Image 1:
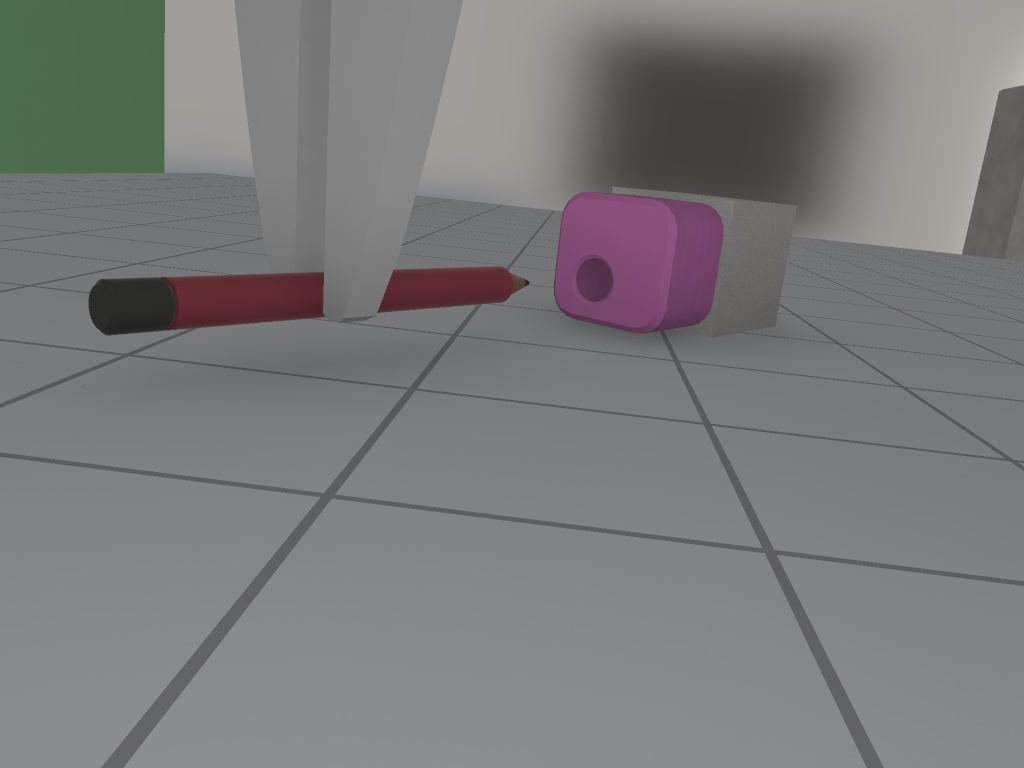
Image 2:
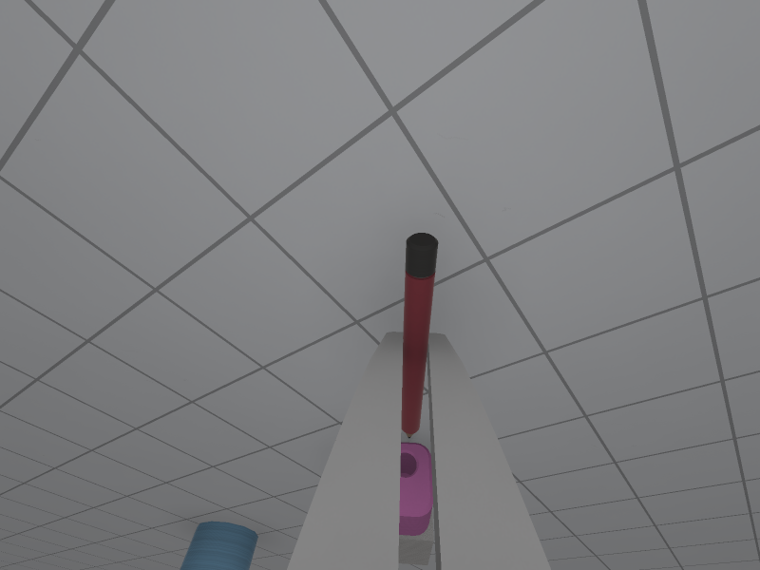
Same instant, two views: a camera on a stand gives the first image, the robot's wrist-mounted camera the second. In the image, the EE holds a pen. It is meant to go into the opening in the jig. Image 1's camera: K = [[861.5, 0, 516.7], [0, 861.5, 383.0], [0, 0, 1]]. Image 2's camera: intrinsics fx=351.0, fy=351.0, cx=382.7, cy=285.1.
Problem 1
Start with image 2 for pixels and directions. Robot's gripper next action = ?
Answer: Move the pen 1 mm left. Then push it straight in.
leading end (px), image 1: (528,282)
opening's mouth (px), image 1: (591,280)
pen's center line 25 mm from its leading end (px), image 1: (467,286)
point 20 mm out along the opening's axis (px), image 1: (552,282)
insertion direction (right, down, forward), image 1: [0.63, -0.13, 0.77]
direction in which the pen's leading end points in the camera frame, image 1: [0.63, -0.13, 0.77]
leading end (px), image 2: (409,437)
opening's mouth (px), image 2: (405,463)
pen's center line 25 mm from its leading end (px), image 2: (410,410)
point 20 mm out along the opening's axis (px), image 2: (406,446)
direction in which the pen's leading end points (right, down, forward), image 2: [0.01, 0.78, 0.63]
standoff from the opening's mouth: 29 mm
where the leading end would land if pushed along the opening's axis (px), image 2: (407,463)
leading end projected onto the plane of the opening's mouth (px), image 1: (588,279)
